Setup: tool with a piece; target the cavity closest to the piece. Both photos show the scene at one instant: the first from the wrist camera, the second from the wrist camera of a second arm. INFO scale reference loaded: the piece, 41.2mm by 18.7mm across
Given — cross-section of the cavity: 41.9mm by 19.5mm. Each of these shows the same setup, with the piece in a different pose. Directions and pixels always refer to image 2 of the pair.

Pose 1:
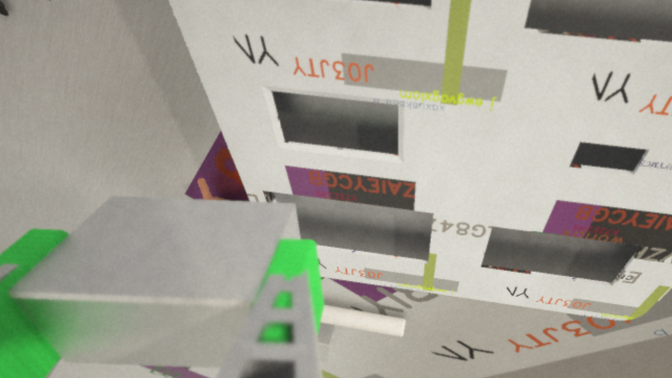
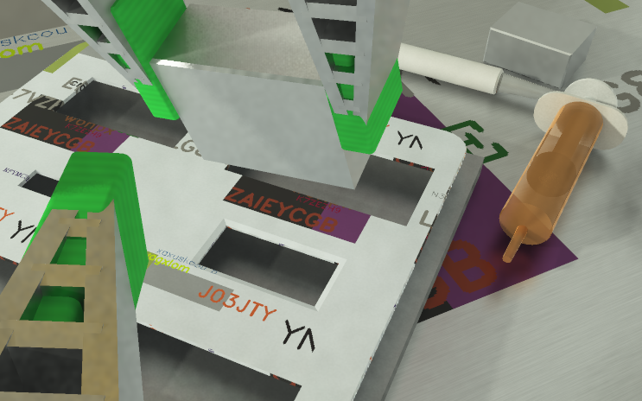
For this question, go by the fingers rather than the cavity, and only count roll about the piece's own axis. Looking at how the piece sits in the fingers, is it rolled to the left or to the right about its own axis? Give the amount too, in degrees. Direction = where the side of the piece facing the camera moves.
0°
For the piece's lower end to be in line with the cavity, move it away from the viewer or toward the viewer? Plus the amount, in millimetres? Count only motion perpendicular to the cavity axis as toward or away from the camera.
away, 14 mm
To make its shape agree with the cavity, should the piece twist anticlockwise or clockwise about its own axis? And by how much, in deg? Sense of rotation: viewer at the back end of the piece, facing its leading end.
0°
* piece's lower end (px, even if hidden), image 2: (291, 146)
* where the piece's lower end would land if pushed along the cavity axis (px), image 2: (294, 295)
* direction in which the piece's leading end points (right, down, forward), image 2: [0.23, 0.53, 0.81]

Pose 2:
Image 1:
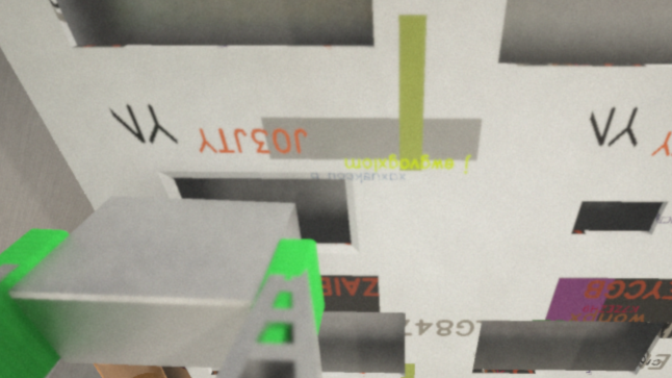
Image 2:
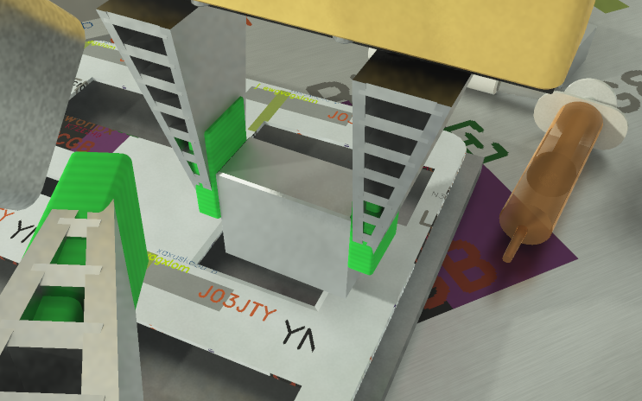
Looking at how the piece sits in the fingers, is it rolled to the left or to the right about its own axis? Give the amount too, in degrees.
0°
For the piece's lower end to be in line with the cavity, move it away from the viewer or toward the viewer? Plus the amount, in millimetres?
away, 4 mm
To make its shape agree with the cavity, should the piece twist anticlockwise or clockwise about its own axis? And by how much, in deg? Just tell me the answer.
anticlockwise, 2°
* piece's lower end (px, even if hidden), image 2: (297, 256)
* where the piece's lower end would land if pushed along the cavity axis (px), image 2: (298, 270)
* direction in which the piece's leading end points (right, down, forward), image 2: [0.00, 0.68, 0.73]

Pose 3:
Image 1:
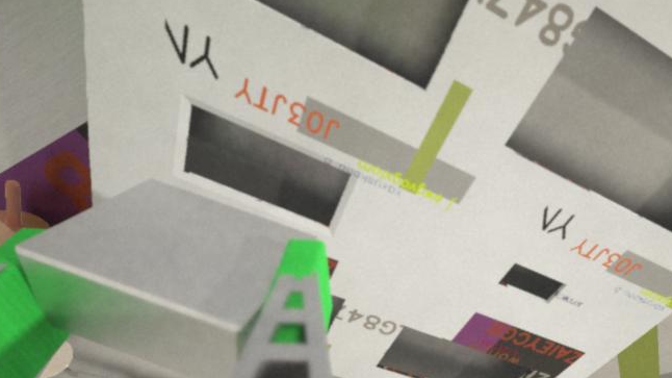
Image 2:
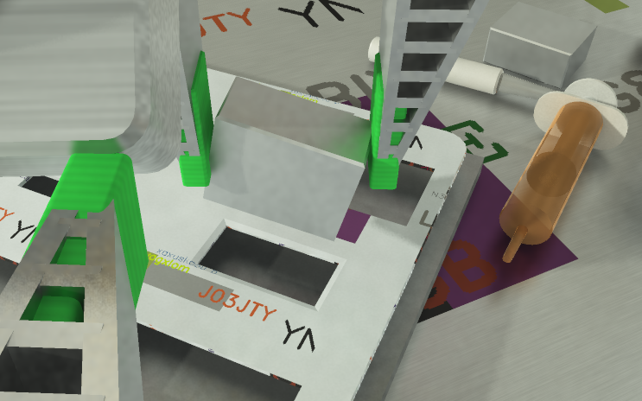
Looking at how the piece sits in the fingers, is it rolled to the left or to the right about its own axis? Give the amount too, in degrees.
left, 12°
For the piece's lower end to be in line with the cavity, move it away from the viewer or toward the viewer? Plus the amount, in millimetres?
toward, 7 mm
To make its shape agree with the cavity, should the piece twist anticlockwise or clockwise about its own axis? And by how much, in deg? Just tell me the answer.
clockwise, 12°
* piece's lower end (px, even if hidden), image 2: (276, 199)
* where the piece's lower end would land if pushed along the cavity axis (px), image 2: (278, 246)
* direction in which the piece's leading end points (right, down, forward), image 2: [-0.21, 0.59, 0.78]

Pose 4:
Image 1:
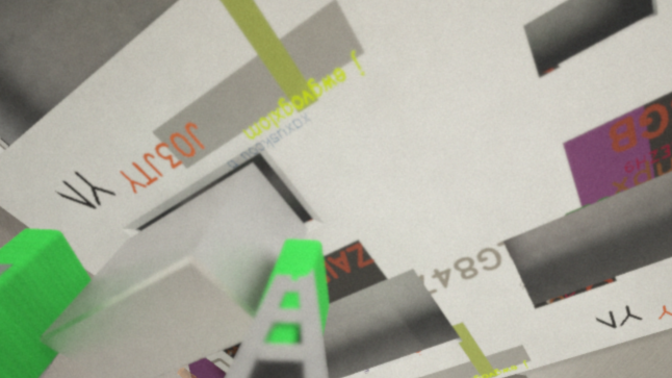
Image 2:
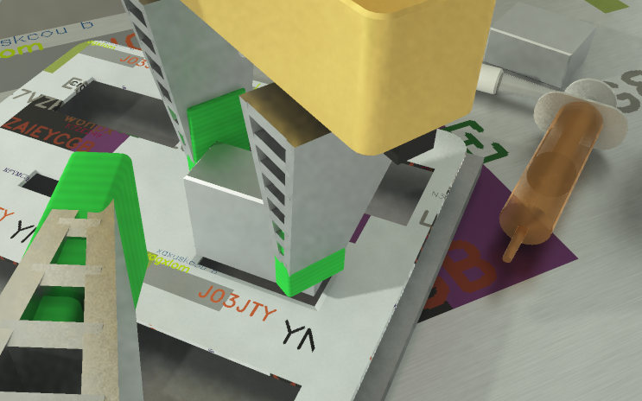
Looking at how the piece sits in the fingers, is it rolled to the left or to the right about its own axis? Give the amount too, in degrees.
right, 31°
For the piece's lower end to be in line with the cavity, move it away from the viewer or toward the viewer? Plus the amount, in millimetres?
0 mm
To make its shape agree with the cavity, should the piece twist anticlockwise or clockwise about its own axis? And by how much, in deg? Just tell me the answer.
0°
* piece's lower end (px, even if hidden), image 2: (267, 256)
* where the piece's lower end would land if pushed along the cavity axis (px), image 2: (267, 262)
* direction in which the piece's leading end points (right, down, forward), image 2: [0.00, 0.68, 0.73]

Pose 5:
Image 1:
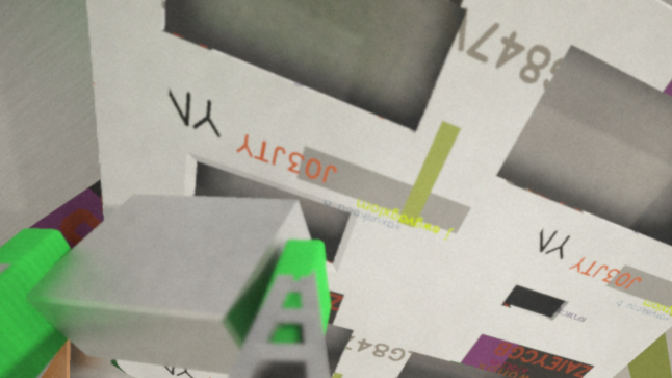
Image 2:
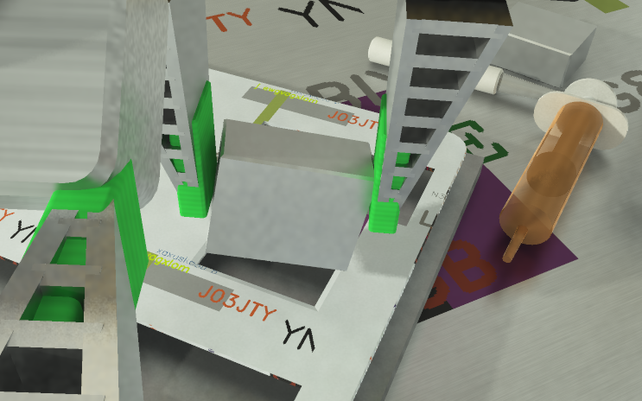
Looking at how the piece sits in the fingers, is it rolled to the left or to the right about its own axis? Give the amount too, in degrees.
right, 7°
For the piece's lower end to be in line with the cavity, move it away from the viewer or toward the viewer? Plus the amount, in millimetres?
away, 8 mm
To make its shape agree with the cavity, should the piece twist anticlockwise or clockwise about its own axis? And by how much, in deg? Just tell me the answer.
clockwise, 27°
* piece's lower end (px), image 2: (276, 242)
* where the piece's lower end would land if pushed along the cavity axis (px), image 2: (278, 280)
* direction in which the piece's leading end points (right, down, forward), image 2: [-0.21, 0.74, 0.63]

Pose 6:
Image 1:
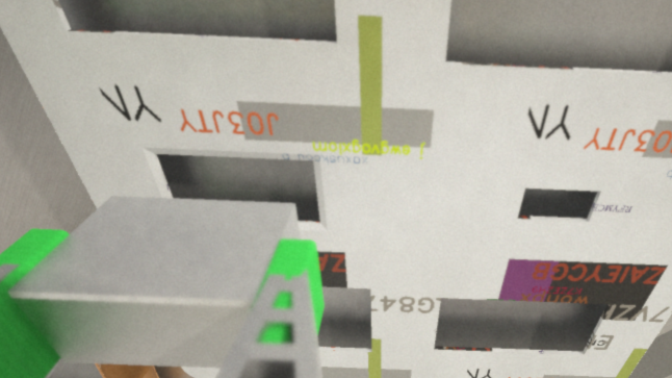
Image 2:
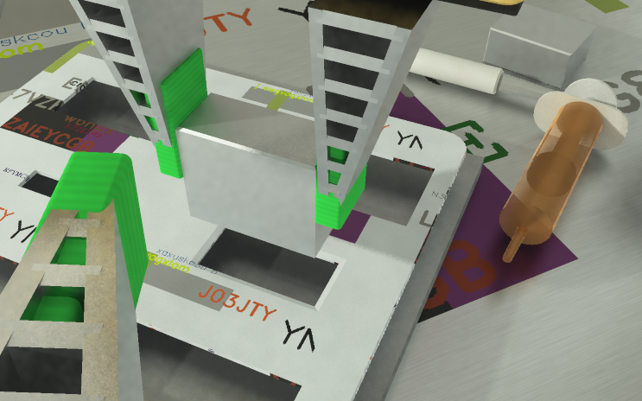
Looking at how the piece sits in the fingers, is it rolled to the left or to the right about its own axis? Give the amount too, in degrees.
0°
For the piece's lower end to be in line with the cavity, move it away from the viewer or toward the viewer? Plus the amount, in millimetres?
0 mm
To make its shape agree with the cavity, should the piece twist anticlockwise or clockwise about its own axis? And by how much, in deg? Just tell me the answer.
0°
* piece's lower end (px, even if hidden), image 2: (265, 217)
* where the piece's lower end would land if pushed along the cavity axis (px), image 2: (267, 261)
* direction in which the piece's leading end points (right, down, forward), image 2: [0.00, 0.68, 0.73]
